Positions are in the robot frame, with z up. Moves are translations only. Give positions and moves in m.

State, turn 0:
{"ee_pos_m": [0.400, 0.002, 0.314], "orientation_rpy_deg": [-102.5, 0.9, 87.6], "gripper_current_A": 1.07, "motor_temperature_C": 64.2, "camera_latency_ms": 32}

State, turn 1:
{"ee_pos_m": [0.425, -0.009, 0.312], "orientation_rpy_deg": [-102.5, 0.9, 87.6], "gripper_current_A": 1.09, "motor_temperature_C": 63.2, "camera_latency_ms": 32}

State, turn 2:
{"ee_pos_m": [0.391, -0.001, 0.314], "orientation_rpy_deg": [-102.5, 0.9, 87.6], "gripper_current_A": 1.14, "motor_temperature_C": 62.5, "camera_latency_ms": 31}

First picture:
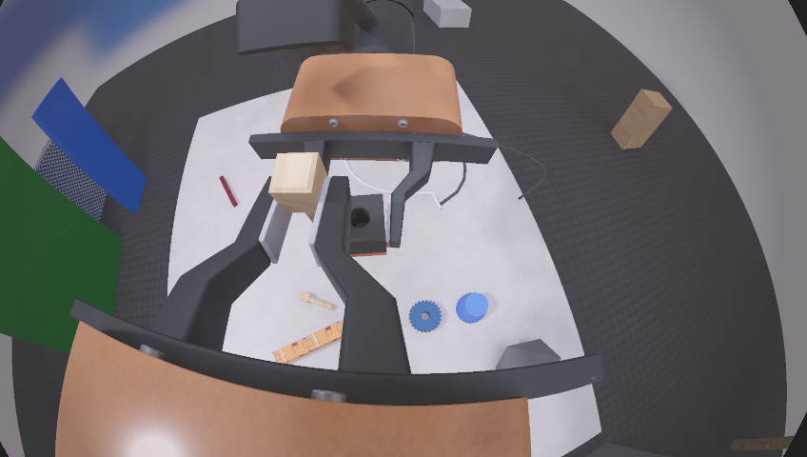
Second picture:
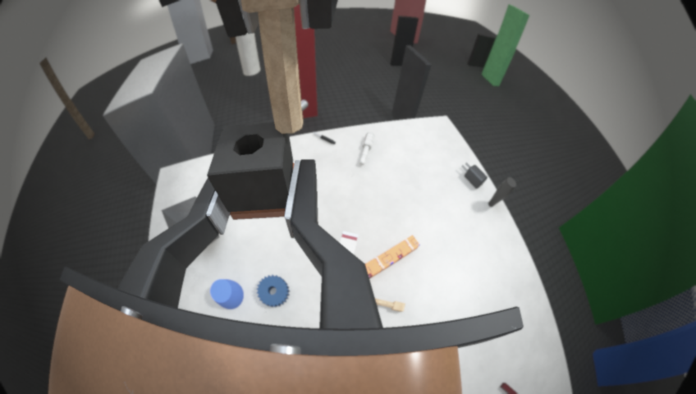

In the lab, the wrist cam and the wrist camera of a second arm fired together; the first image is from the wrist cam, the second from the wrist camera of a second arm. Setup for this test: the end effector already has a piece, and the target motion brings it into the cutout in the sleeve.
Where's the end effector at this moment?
[0.391, -0.001, 0.314]
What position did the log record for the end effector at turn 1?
[0.425, -0.009, 0.312]
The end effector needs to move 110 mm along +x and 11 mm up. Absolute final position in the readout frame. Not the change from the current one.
[0.501, -0.001, 0.325]
